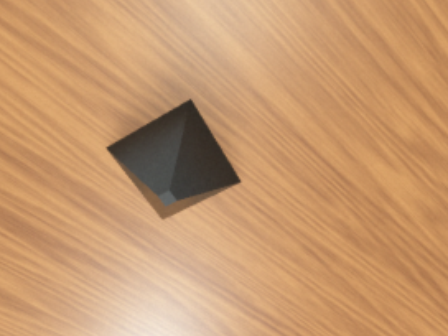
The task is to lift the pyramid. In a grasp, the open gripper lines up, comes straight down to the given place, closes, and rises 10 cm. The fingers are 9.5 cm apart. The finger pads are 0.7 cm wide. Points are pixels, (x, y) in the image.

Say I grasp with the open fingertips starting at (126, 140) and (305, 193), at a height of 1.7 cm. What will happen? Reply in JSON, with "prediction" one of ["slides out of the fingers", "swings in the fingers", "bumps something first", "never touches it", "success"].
{"prediction": "slides out of the fingers"}
